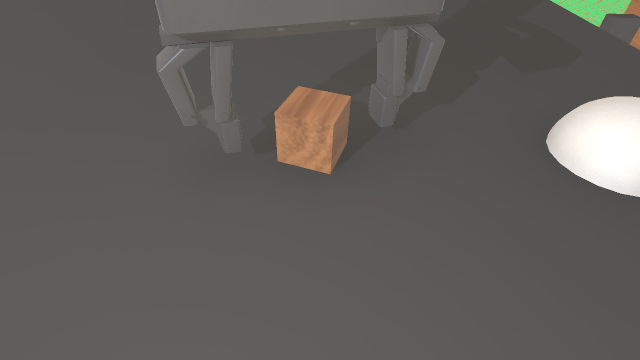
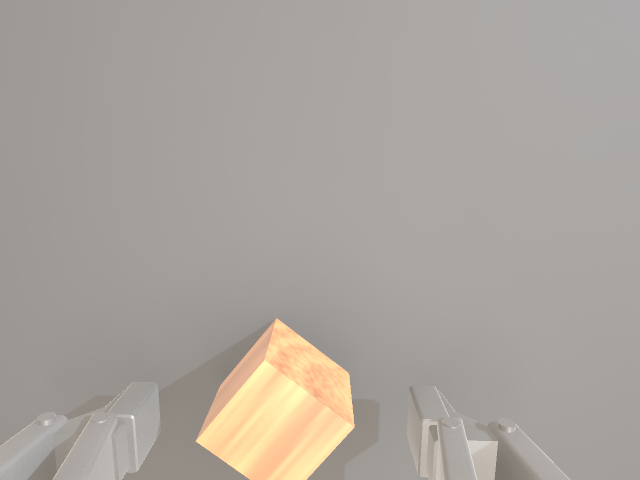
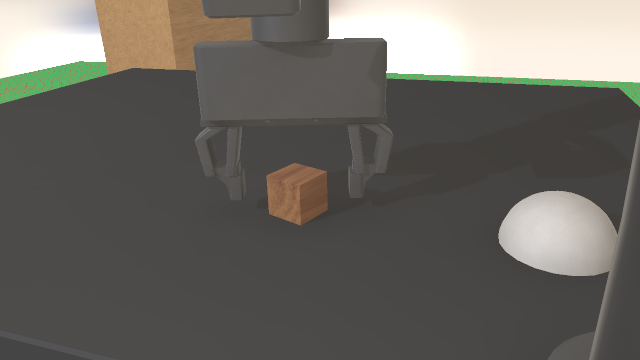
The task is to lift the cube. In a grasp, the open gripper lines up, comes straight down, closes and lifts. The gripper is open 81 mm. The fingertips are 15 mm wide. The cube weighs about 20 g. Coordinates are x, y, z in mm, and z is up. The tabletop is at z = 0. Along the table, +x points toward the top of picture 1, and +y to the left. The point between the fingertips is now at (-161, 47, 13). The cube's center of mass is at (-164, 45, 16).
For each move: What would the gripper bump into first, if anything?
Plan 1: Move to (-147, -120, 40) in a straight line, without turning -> The cube
